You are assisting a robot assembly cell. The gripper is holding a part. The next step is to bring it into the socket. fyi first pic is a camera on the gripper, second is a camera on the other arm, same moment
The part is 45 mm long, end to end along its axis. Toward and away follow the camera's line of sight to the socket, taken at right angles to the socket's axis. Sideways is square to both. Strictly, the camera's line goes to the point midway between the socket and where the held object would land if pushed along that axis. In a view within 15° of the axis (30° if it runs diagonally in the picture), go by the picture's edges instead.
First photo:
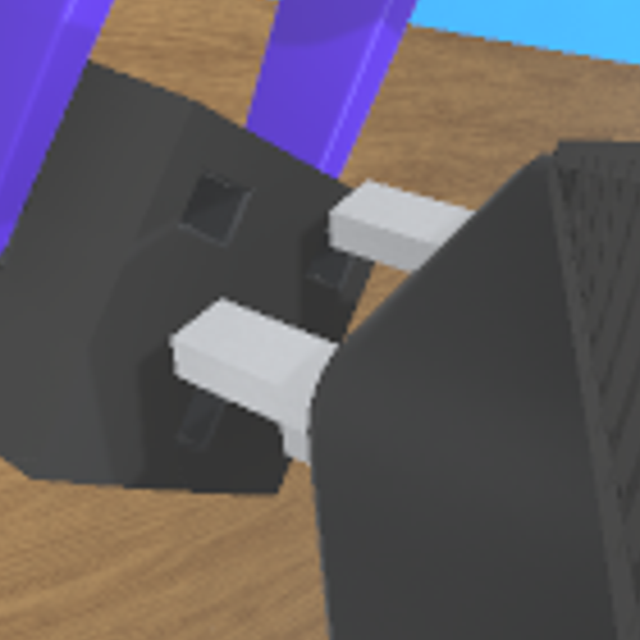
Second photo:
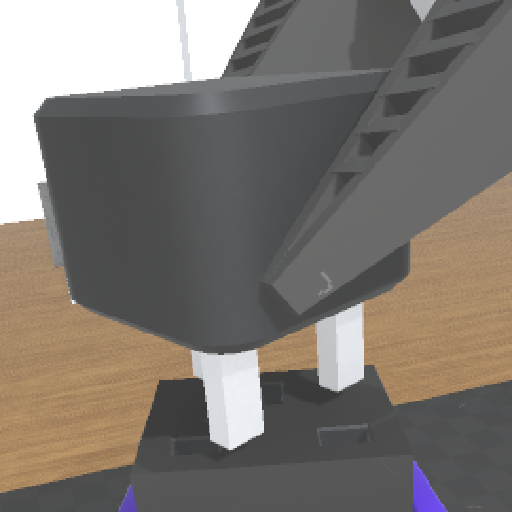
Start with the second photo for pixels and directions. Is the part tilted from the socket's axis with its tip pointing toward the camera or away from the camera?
away

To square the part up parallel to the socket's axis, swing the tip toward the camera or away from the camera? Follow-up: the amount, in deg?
2 degrees toward

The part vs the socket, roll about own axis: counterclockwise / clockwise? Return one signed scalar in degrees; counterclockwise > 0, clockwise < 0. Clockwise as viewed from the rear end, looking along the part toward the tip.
43

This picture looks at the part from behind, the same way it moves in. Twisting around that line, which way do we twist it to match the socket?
Clockwise.

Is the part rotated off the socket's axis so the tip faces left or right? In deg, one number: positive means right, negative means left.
0

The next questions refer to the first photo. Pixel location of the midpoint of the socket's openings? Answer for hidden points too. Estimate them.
[240, 330]

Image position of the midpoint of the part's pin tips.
[283, 351]

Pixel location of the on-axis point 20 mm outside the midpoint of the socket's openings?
[426, 414]

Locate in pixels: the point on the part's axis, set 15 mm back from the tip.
[425, 407]

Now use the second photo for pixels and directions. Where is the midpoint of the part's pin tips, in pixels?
[249, 392]

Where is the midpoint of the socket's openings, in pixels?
[268, 412]

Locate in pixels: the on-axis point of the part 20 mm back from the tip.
[237, 269]

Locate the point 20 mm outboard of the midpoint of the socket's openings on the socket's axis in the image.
[258, 290]

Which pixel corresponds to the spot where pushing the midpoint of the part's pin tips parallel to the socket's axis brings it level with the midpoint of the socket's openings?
[251, 412]

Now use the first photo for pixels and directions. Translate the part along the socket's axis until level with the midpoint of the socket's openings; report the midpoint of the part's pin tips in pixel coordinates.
[254, 337]

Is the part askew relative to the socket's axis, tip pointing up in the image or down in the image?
down

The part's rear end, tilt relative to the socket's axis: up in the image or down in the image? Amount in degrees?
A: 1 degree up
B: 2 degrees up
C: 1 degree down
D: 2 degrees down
B
